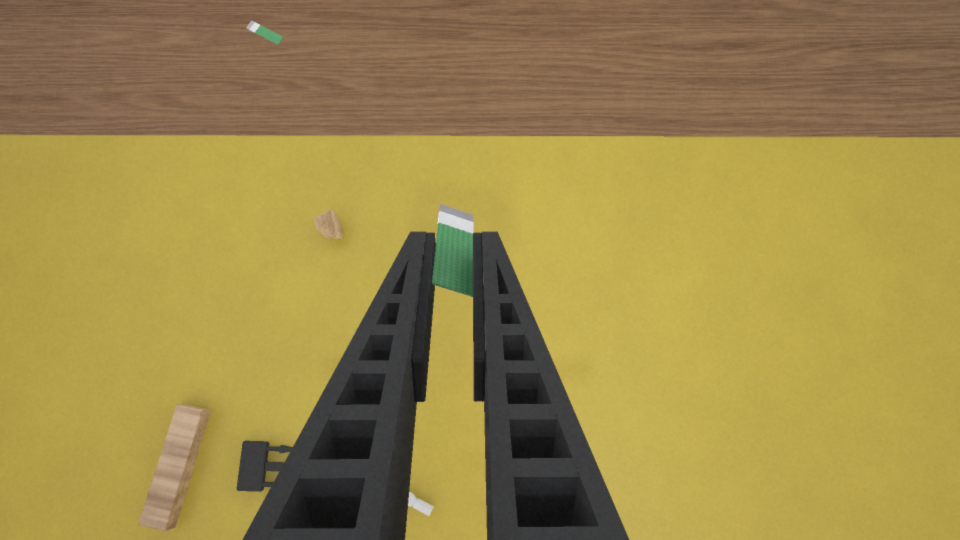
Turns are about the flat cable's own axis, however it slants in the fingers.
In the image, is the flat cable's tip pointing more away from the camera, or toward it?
Away
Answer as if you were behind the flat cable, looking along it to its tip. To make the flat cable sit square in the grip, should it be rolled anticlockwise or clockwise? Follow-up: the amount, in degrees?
Anticlockwise, 21°
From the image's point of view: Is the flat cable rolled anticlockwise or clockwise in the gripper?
Clockwise
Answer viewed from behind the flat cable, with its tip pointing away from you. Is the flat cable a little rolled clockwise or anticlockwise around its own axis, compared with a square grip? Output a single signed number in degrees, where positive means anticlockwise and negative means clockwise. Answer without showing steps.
-21
